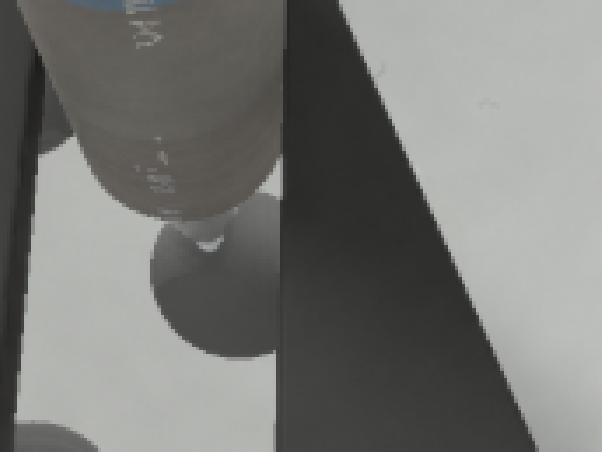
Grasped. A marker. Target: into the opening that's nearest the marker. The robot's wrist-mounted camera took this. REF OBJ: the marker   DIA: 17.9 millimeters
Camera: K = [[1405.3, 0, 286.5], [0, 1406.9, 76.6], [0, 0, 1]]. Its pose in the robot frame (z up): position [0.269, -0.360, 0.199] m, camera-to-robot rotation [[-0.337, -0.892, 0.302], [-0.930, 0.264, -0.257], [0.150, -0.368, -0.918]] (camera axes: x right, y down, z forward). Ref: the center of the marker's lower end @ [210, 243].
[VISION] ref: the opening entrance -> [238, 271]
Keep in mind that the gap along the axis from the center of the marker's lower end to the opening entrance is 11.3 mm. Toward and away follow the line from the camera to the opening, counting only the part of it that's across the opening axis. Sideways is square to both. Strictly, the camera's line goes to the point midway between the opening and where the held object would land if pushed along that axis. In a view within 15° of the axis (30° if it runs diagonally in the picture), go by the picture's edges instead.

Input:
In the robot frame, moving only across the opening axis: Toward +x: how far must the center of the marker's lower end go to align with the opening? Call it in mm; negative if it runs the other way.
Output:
-2

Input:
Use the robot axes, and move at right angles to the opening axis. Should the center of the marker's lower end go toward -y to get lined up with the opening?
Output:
yes

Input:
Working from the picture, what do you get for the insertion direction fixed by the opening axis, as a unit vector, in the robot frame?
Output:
[0.00, 0.00, -1.00]

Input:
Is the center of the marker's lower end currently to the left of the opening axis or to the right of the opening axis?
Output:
left

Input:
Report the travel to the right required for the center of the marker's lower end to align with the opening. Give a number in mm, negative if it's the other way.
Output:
4

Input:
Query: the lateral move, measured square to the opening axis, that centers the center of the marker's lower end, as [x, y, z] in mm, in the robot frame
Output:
[-1.7, -4.1, 0.0]

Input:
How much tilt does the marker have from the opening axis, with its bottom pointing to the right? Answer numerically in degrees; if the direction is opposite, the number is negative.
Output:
9

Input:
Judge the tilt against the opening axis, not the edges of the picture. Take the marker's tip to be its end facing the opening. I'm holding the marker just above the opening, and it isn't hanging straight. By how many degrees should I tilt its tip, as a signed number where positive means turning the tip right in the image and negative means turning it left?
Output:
-9°

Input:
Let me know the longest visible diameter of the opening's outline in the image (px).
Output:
175

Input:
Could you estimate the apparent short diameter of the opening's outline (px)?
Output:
169

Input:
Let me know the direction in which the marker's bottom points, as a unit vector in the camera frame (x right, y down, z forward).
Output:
[0.01, 0.38, 0.92]

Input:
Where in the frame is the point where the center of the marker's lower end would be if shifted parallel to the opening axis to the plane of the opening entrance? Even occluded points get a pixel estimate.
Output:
[201, 268]
